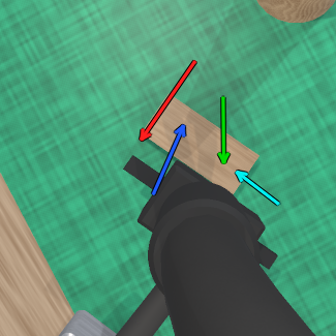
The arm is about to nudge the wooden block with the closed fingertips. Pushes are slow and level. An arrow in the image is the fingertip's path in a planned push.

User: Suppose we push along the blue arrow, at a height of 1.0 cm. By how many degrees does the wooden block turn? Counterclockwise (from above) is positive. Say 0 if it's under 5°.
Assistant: -31
